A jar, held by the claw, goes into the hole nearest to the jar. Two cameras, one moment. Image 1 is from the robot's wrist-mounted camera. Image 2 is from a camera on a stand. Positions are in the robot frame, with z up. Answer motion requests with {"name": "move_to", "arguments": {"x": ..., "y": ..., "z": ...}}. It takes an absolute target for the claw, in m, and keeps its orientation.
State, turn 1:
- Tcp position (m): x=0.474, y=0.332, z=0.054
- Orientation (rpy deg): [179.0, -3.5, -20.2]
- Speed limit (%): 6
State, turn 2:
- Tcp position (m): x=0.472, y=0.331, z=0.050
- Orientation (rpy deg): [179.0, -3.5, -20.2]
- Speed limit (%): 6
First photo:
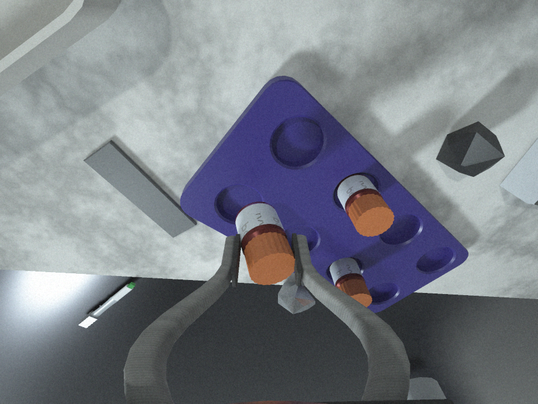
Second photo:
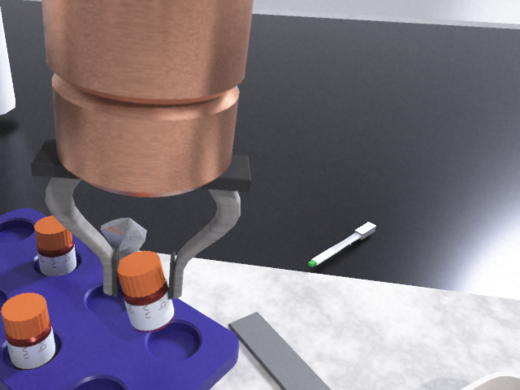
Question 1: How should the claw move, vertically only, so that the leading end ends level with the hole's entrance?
{"name": "move_to", "arguments": {"x": 0.472, "y": 0.331, "z": 0.027}}
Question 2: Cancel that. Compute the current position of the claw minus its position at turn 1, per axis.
x=-0.002, y=-0.001, z=-0.004
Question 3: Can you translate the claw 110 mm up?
{"name": "move_to", "arguments": {"x": 0.472, "y": 0.331, "z": 0.160}}
